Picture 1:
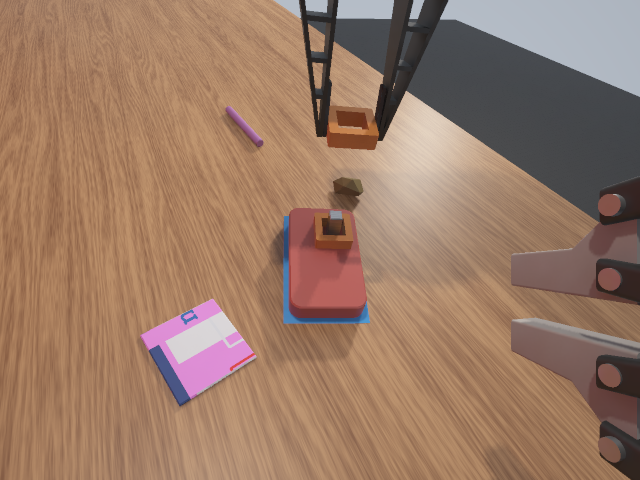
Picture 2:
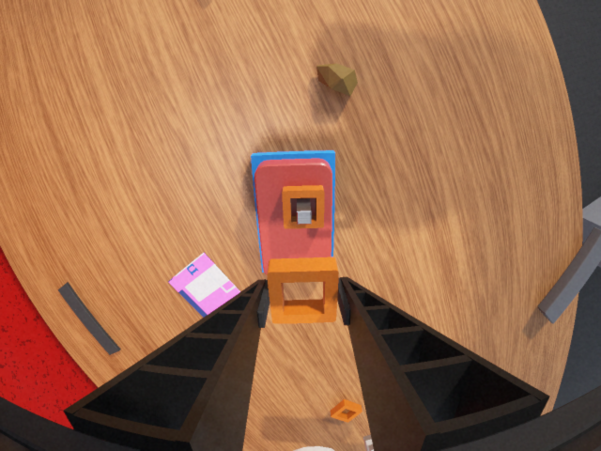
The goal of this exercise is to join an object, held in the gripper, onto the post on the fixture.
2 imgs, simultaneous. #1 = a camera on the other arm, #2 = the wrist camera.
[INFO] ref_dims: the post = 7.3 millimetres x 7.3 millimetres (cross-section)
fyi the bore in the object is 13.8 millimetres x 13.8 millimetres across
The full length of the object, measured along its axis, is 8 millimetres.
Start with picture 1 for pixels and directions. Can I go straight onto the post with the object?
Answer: Yes. It's lined up and straight, so slide it straight on.
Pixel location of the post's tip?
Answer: [335, 214]
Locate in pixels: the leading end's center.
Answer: [349, 134]
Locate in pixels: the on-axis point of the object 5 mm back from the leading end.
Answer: [351, 125]
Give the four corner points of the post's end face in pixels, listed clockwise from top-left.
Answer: [330, 210], [340, 211], [341, 218], [331, 218]
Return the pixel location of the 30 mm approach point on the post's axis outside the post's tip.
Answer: [344, 175]
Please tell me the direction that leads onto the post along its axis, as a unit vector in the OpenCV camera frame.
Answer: [-0.13, 0.64, 0.76]
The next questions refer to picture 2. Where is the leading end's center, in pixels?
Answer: [303, 284]
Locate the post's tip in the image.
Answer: [303, 218]
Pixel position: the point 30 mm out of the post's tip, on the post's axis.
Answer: [305, 248]
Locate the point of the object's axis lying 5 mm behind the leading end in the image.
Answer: [303, 293]
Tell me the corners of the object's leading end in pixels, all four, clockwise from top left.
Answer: [268, 258], [336, 256], [333, 307], [273, 308]
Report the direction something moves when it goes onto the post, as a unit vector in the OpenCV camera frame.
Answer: [-0.01, -0.44, 0.90]
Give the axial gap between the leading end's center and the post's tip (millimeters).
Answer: 55
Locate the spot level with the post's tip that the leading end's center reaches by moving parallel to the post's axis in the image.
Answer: [301, 218]
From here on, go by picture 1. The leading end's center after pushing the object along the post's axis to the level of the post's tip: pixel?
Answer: [333, 214]
